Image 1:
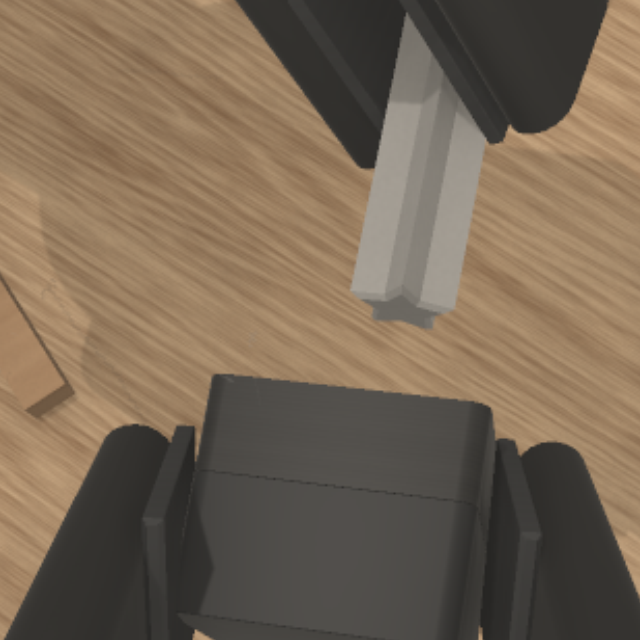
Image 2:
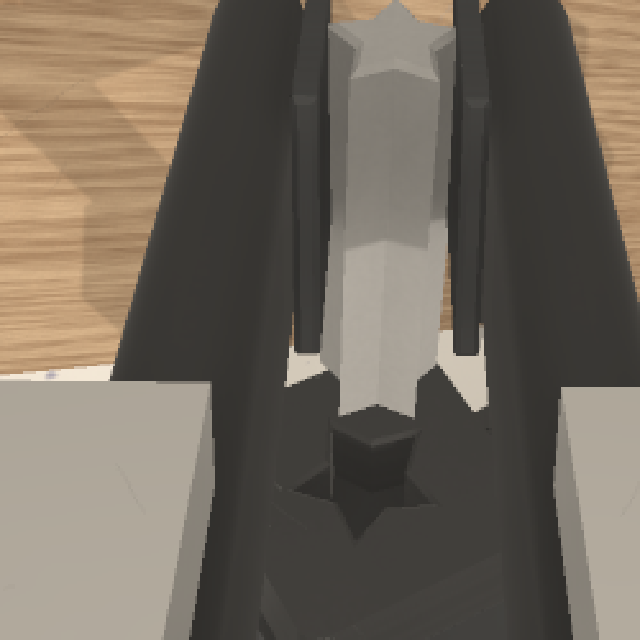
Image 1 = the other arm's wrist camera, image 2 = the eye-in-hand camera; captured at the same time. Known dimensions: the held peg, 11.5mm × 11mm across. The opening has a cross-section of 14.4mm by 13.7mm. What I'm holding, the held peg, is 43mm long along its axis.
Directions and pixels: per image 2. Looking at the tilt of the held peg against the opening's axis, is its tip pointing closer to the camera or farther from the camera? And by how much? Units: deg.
closer, 1°
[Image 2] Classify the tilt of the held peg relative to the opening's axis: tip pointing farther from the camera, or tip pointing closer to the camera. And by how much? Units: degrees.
closer, 1°
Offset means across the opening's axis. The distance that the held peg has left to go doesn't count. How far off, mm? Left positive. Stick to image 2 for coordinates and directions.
-1.1 mm
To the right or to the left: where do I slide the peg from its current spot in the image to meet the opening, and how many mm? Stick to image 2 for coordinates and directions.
To the left, 1.1 mm
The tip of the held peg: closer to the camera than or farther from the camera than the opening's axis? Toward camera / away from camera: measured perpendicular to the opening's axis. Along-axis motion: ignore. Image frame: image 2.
farther
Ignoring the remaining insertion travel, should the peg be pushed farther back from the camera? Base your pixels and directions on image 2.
No.
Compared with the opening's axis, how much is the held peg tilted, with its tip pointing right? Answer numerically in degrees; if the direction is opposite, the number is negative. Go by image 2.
-2
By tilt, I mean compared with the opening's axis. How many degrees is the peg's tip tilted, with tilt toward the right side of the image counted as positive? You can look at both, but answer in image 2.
-2°
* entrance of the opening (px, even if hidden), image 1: (367, 433)
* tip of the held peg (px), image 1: (401, 311)
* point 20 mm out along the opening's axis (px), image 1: (395, 260)
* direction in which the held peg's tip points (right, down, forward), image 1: [-0.18, 0.97, -0.16]
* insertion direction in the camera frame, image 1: [-0.15, 0.97, -0.17]
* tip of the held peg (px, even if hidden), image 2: (377, 381)
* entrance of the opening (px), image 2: (366, 476)
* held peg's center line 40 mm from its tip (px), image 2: (394, 63)
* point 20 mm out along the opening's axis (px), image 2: (365, 351)
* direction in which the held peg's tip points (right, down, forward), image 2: [-0.07, 0.73, 0.68]
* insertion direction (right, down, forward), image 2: [-0.04, 0.72, 0.69]
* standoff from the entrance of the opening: 14.3 mm
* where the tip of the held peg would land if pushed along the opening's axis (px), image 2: (376, 468)
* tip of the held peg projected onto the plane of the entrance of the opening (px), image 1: (381, 435)
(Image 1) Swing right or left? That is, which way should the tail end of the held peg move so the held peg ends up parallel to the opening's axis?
left
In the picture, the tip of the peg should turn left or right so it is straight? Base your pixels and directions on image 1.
right
